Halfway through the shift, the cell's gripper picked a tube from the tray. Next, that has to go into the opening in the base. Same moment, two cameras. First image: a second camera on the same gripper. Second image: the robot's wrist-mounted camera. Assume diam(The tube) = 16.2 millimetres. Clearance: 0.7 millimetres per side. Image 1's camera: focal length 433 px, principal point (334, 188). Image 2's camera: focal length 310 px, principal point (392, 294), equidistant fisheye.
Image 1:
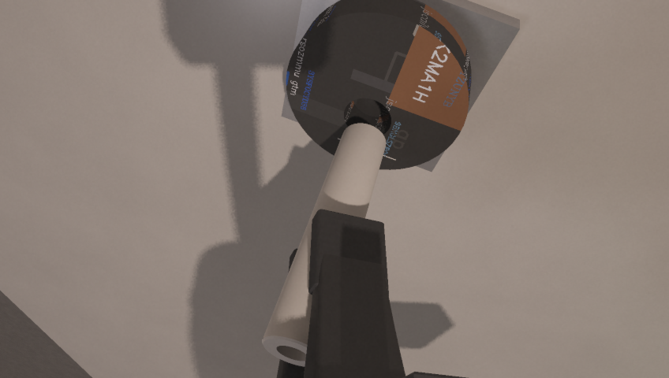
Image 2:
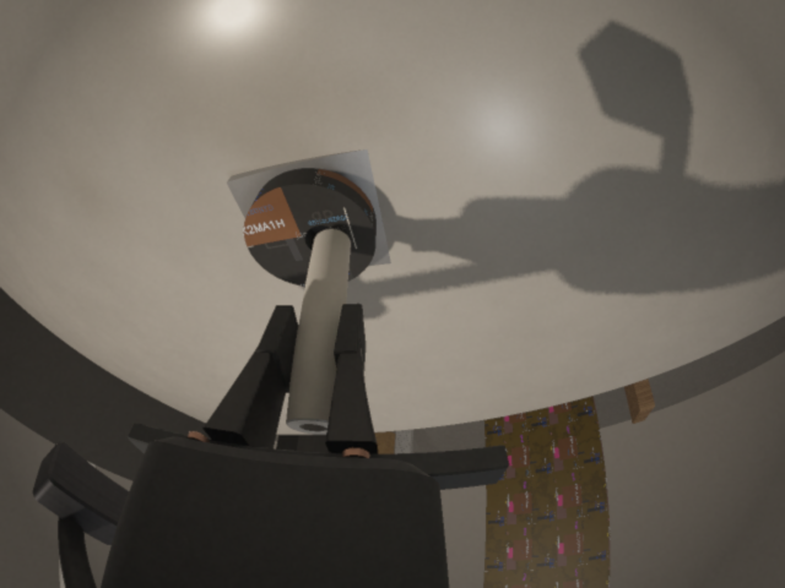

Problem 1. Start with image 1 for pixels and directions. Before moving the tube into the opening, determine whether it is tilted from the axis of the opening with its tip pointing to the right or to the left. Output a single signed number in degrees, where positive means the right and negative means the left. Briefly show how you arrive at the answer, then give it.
Tip at (364, 140)
50 mm back along its center line: (326, 253)
If it were straight, that would be at (325, 250)
The difference has a component of 1.2 px to the right
At about 3.45 px/mm, that's 1.2 / 3.45 = 0.3 mm
Its back end leans asin(0.3 / 50) = 0° that way
=> 0
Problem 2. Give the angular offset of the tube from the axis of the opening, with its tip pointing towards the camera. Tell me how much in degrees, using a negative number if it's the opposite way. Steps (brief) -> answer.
If it were straight, the tube would be seen about 42° from end-on
It's seen about 43° from end-on
Its back end leans 43 - 42 = 1° further from the camera, so its tip points nearer to the camera
=> 1
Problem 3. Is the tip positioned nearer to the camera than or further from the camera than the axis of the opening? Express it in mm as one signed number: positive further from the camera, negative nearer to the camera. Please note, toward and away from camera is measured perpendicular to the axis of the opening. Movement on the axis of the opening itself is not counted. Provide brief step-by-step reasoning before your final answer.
Image 1: tip at (364, 140), opening at (367, 118)
Image 2: tip at (332, 243), opening at (323, 240)
Let g be the gap along the axis, d the offset away from image 1's camera, and s the offset to the right in image 1
s ≈ 1.6 mm
In image 1 it looks 7.9 mm out along the axis: 0.63 g + 0.78 d - 0.01 s = 7.9
In image 2 it looks 0.6 mm out along the axis: 0.66 g - 0.35 d - 0.66 s = 0.6
Solving: g = 5.5 mm, d = 5.7 mm
=> 5.7
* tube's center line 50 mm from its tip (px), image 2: (320, 340)
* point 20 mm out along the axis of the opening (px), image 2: (316, 271)
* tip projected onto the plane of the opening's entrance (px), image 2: (333, 235)
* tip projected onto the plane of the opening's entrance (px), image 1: (367, 131)
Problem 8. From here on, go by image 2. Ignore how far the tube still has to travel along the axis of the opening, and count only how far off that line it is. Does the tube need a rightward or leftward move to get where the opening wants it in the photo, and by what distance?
Leftward, 4.5 mm
